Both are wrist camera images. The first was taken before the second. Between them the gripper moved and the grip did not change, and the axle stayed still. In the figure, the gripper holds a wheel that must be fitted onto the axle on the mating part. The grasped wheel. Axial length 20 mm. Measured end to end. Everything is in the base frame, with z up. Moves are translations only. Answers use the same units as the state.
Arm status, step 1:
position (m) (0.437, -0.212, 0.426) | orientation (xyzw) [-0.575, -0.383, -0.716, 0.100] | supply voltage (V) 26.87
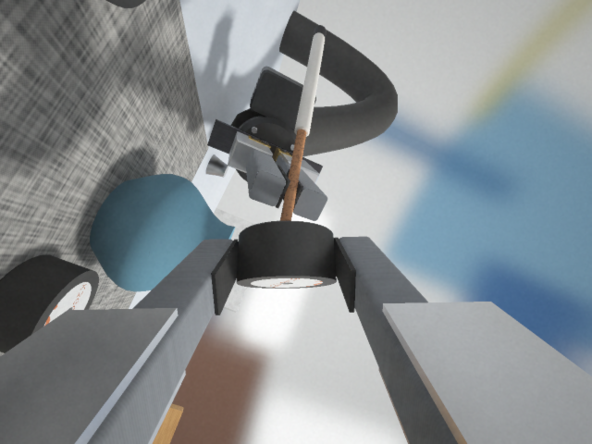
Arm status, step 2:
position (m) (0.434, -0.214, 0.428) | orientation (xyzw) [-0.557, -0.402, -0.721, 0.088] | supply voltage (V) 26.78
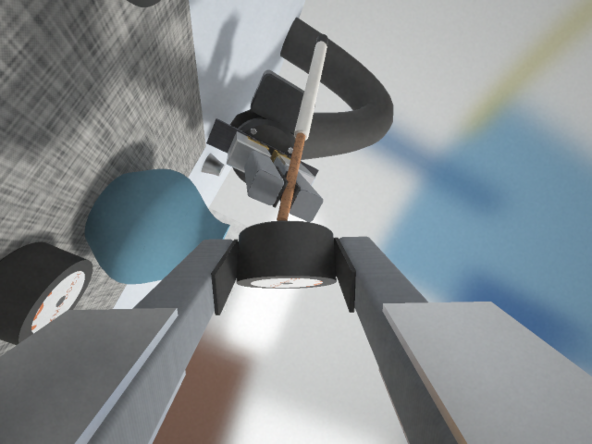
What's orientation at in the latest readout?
[-0.557, -0.402, -0.721, 0.088]
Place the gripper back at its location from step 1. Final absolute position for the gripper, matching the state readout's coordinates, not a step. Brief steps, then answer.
Now at (0.434, -0.214, 0.428)
Move by (0.003, 0.002, -0.002)
x: 0.434 + 0.003 = 0.437
y: -0.214 + 0.002 = -0.212
z: 0.428 - 0.002 = 0.426
Final answer: (0.437, -0.212, 0.426)
